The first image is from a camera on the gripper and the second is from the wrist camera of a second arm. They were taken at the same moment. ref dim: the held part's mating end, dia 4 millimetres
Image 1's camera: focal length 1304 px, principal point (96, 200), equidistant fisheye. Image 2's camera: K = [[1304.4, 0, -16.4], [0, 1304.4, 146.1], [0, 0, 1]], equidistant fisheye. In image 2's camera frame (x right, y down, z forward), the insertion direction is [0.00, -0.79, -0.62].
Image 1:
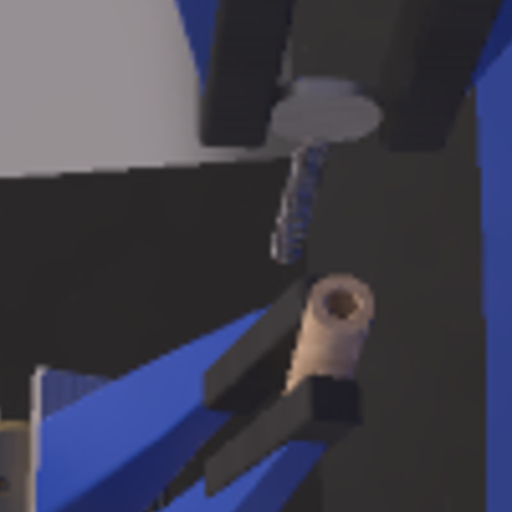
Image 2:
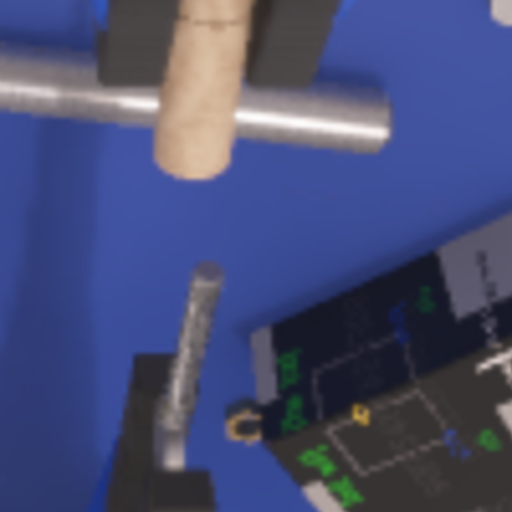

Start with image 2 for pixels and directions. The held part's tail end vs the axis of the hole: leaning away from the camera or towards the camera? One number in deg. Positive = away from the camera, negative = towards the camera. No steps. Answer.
+1
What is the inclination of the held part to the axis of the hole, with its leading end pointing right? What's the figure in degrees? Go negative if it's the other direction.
+3
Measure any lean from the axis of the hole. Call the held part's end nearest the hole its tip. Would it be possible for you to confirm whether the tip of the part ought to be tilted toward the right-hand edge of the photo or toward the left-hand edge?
It ought to be tilted toward the left-hand edge.
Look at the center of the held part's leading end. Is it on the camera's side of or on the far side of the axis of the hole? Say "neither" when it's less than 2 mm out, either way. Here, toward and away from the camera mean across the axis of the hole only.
Camera's side
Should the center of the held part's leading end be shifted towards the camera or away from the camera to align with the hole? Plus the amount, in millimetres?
Away, 8.5 mm
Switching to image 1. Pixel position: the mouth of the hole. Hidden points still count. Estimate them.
(341, 303)
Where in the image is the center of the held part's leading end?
(284, 251)
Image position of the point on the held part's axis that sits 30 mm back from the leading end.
(319, 126)
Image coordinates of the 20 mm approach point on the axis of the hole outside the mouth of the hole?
(364, 228)
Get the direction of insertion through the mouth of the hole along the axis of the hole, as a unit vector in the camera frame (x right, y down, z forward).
[0.02, 0.55, 0.83]
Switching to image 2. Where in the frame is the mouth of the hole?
(191, 154)
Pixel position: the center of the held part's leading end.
(209, 271)
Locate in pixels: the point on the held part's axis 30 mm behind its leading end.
(172, 425)
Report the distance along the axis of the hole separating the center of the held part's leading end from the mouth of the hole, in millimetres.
10.8 mm
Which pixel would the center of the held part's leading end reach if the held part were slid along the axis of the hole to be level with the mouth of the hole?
(219, 203)
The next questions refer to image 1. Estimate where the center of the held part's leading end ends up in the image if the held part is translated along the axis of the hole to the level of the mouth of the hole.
(276, 290)
